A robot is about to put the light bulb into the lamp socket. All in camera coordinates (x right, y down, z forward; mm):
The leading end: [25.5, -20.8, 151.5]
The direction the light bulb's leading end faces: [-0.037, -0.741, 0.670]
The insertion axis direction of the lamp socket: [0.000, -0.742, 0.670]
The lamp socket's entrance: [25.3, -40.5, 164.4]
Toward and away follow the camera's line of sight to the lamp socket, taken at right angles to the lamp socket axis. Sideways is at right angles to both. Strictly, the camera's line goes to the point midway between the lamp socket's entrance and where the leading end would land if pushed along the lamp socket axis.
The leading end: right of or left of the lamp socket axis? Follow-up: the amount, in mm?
left, 1 mm
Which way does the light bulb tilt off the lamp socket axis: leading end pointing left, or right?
left
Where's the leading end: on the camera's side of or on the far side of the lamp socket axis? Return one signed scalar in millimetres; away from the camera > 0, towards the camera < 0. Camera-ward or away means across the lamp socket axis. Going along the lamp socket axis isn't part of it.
4
